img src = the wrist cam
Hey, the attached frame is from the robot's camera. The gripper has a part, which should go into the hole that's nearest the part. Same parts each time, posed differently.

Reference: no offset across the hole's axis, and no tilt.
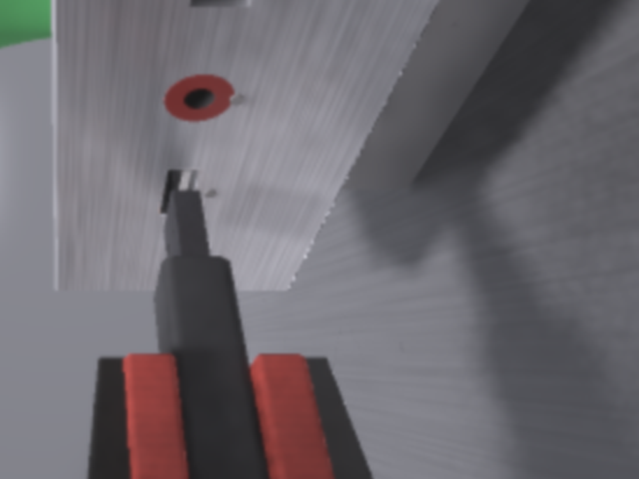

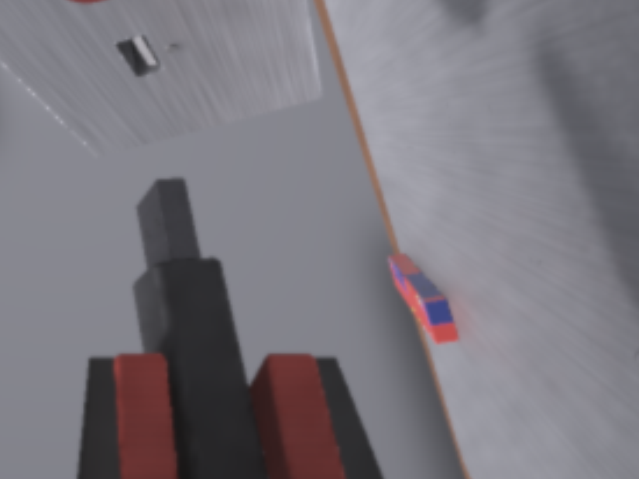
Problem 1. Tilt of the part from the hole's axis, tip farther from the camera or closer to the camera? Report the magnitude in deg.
2.2° closer
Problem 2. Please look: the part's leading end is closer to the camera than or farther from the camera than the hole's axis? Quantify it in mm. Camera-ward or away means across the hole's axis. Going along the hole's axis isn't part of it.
1.9 mm farther
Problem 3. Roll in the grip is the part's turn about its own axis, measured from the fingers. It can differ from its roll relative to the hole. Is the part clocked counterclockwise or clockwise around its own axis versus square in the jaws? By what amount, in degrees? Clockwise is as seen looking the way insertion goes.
8.3° clockwise
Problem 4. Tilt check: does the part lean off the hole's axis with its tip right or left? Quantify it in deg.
0.4° left
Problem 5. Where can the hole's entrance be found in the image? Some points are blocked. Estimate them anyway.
(140, 57)

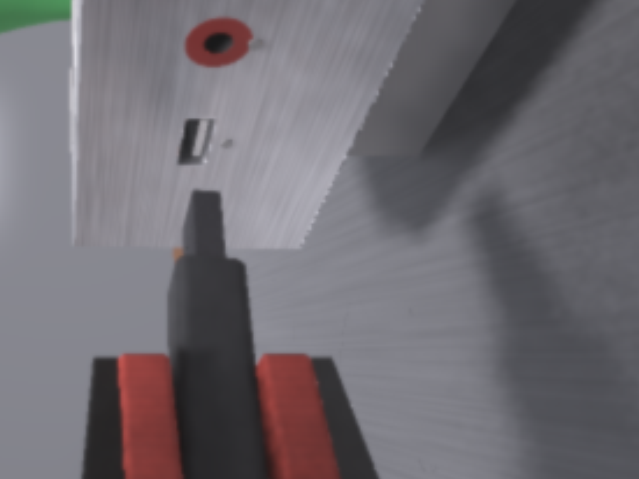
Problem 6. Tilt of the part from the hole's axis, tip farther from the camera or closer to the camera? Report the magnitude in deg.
1.0° farther
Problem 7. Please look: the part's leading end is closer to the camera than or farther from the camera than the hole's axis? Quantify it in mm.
2.8 mm farther
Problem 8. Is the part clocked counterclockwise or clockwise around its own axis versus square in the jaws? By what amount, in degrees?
0.0°
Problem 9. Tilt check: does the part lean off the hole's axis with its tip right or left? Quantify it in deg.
3.9° right
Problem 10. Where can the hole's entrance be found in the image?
(195, 142)

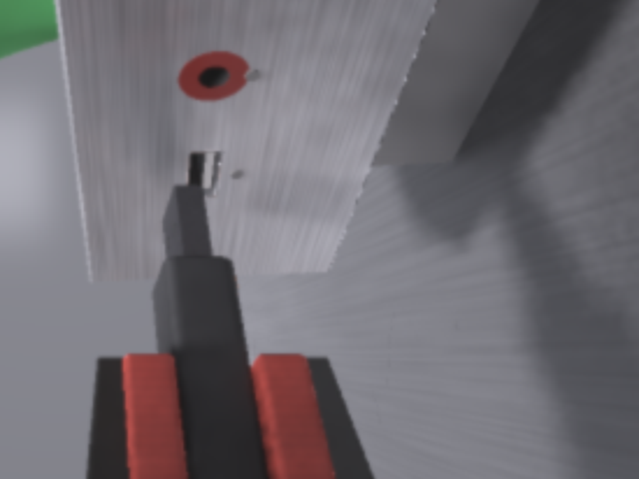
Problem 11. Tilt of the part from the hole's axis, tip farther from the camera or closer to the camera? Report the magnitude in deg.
5.0° closer
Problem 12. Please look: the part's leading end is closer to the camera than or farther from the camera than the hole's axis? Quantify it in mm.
0.0 mm
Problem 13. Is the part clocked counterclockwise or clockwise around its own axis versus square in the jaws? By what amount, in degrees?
2.0° clockwise
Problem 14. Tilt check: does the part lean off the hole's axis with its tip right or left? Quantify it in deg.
0.8° right
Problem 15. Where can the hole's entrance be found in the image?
(203, 175)
